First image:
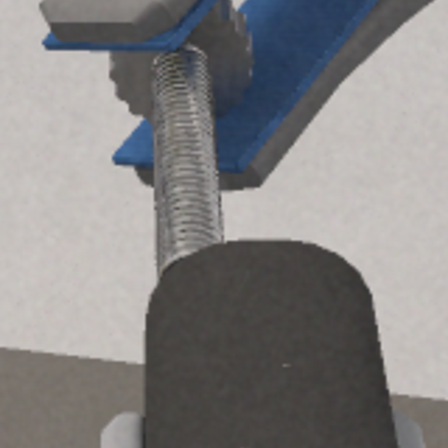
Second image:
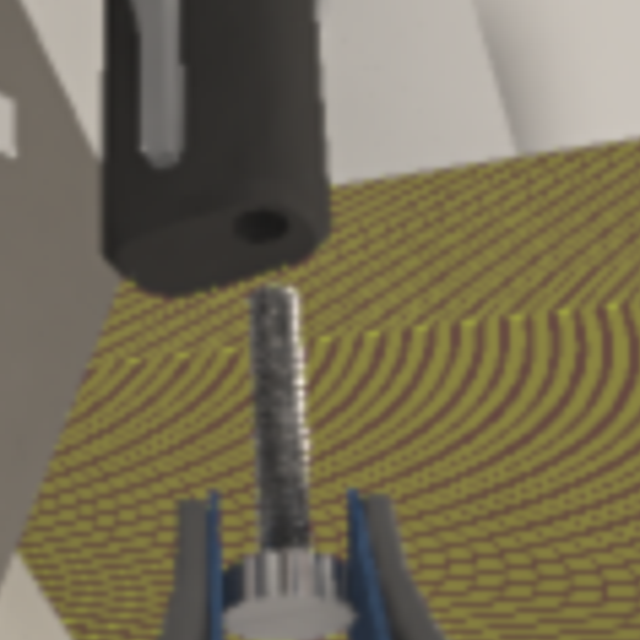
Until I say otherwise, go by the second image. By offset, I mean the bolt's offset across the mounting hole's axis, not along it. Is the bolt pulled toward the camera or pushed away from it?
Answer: pushed
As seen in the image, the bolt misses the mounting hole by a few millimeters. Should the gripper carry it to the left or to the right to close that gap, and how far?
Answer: To the left, 1.1 mm
